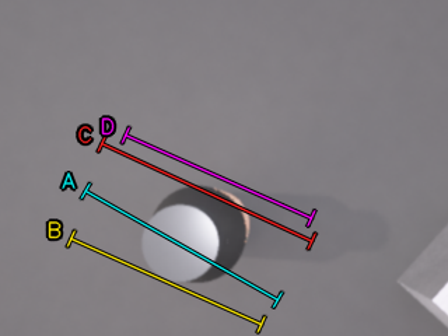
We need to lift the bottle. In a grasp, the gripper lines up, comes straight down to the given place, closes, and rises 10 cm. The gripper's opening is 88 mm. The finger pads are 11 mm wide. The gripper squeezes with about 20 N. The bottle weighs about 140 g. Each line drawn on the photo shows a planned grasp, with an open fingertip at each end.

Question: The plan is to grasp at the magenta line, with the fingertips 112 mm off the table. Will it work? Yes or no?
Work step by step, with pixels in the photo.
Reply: Open fingertips: [125, 135] and [311, 218]
Way in: clear.
Between the pads: nothing. They close 9 mm to the side of it.
Answer: No
